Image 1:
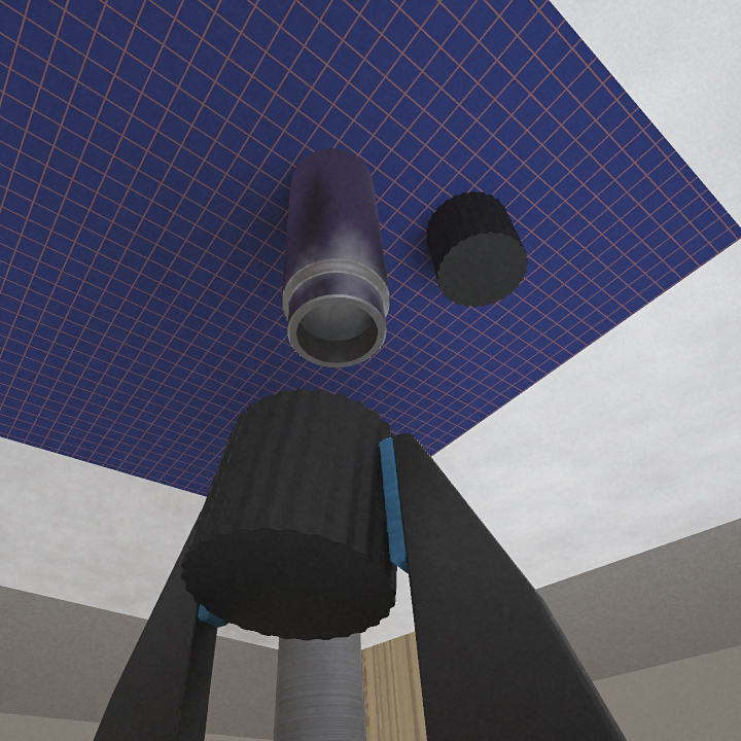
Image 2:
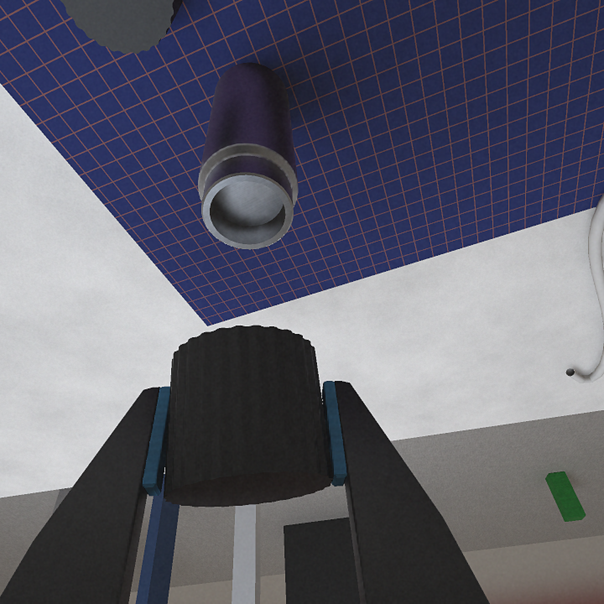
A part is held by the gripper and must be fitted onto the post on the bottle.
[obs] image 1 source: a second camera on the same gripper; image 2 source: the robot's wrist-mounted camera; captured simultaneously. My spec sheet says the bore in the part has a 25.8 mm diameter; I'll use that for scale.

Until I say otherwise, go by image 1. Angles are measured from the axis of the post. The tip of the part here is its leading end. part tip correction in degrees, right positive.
-8

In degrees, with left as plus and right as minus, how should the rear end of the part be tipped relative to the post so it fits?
-8°

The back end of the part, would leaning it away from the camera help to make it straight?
Yes

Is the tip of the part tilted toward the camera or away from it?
away

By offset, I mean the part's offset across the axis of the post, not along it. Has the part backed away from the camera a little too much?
No

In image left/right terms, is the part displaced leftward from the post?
Yes

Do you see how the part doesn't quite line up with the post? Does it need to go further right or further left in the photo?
It needs to go further right.

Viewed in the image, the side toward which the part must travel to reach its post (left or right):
Right
